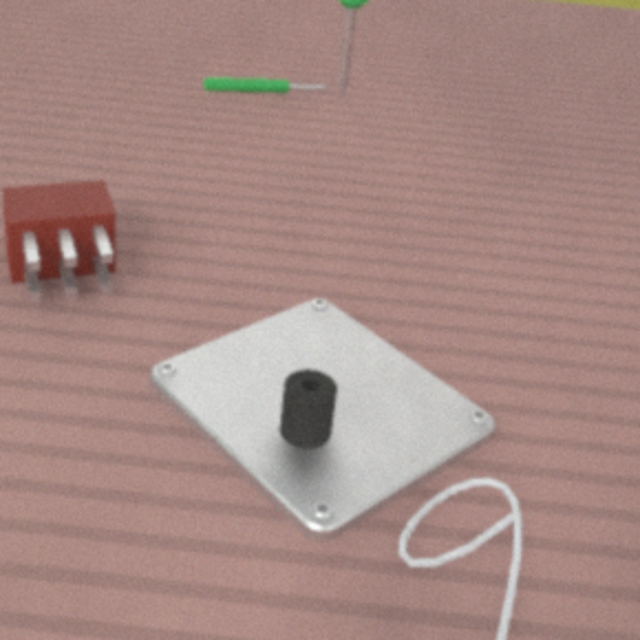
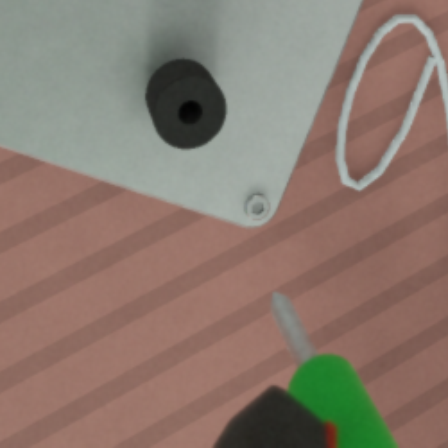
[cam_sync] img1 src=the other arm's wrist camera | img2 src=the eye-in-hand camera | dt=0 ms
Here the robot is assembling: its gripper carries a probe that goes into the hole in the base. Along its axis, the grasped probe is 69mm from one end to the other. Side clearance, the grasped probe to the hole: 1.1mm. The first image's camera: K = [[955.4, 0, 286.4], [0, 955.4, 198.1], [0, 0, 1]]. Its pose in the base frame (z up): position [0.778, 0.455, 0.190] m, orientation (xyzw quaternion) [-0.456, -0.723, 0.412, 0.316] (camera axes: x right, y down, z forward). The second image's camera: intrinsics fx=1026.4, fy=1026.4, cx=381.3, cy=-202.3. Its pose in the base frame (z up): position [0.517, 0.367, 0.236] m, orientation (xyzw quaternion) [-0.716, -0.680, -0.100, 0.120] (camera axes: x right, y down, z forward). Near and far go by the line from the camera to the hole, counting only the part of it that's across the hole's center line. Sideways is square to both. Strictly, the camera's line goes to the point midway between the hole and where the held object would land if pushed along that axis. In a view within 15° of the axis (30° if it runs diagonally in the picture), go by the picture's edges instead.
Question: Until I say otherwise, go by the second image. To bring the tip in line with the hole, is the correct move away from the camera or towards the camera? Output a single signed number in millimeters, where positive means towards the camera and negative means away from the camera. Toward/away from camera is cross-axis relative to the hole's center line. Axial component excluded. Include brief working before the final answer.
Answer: The second image: tip at (274, 293), hole at (190, 112)
The first image: tip at (341, 98), hole at (310, 385)
Let g be the gap along the axis, d the offset away from the second image's camera, and s the offset to the right in the second image
s ≈ -0.8 mm
In the second image it looks 24.3 mm out along the axis: 0.28 g + 0.96 d + 0.01 s = 24.3
In the first image it looks 67.2 mm out along the axis: 0.79 g - 0.62 d + 0.06 s = 67.2
Solving: g = 85.4 mm, d = 0.4 mm
Answer: 0.4
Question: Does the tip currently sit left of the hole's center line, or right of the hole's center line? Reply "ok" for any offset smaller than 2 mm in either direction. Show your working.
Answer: Tip at (274, 293), hole at (190, 112)
Gap along the axis ≈ 85.8 mm
Pushed straight in, it lands at (187, 115)
Its miss has a component of 4.2 px left
Scale that way ≈ 5.13 px/mm
Offset = 4.2 / 5.13 = 0.8 mm
Answer: ok
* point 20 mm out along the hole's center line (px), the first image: (317, 326)
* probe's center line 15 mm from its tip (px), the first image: (348, 37)
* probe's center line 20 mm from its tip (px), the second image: (313, 372)
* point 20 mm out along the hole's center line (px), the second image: (204, 139)
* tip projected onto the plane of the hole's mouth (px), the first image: (307, 385)
